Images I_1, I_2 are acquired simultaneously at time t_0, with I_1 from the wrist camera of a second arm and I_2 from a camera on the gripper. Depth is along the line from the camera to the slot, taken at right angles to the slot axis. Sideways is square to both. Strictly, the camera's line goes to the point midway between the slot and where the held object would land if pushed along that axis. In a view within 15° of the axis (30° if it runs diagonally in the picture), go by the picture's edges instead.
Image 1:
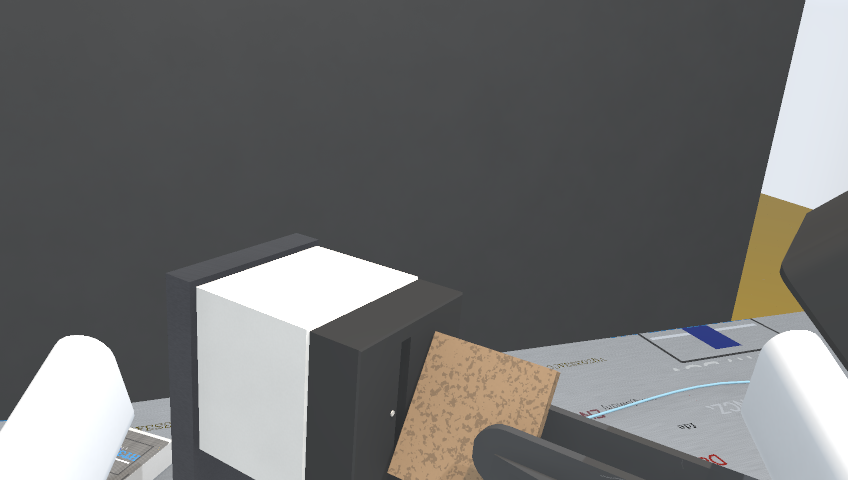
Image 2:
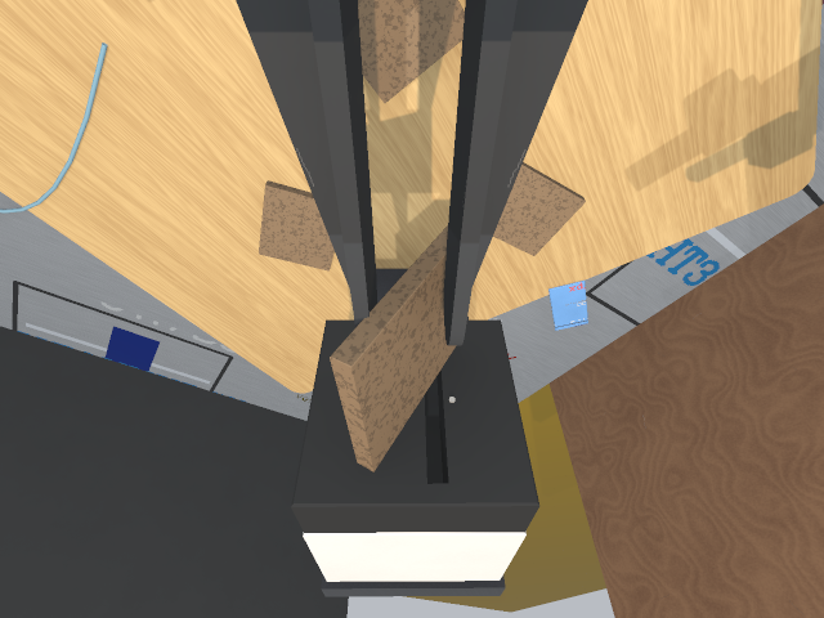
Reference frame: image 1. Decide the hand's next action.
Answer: Twist the held panel 30.5° counterclockwise, as seen from its rear end. Shift the held panel 3.5 mm down in the image and 5.5 mm closer to the camera. Then push it straight in.

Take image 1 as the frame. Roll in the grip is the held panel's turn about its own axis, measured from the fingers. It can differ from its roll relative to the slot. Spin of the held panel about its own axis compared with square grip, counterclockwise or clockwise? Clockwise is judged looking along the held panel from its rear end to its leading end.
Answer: clockwise
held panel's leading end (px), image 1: (414, 401)
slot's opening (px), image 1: (401, 406)
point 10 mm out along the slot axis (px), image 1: (424, 416)
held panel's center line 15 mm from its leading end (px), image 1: (450, 415)
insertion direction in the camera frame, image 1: [-0.84, -0.23, 0.49]
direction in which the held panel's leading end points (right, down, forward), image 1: [-0.86, -0.22, 0.47]
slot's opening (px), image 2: (433, 399)
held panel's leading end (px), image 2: (413, 396)
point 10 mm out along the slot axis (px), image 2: (435, 381)
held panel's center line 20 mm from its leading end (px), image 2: (411, 356)
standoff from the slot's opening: 1.4 mm
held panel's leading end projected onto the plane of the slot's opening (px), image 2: (413, 399)
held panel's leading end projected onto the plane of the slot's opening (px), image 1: (411, 399)
